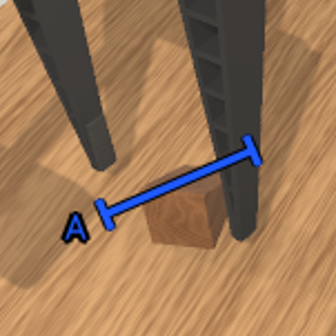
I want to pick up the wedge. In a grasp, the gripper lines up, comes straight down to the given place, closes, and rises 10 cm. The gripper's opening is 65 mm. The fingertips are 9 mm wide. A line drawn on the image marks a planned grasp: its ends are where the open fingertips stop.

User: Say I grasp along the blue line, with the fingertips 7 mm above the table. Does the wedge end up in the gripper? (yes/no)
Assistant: no
